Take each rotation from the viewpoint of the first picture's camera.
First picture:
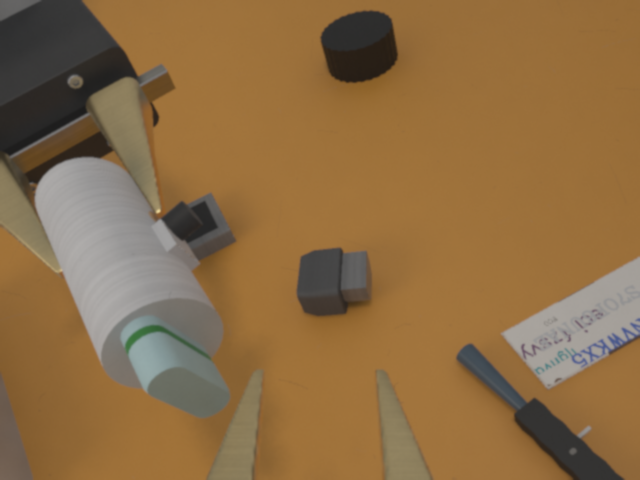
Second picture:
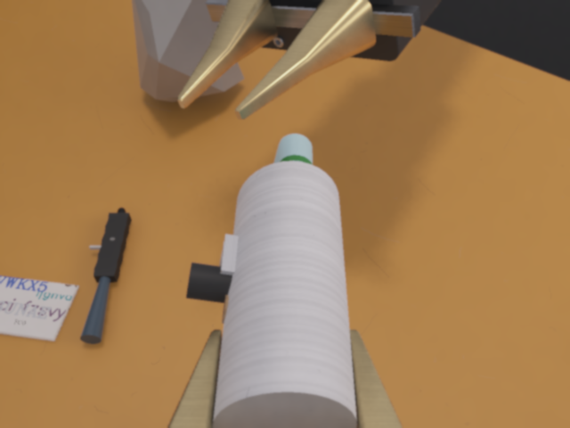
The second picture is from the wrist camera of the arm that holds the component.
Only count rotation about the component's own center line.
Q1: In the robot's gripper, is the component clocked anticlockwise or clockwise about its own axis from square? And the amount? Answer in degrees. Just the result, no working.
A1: Anticlockwise, 12°
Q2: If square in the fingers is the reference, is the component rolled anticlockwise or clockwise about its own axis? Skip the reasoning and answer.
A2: Anticlockwise
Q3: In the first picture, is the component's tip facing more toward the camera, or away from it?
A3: Toward
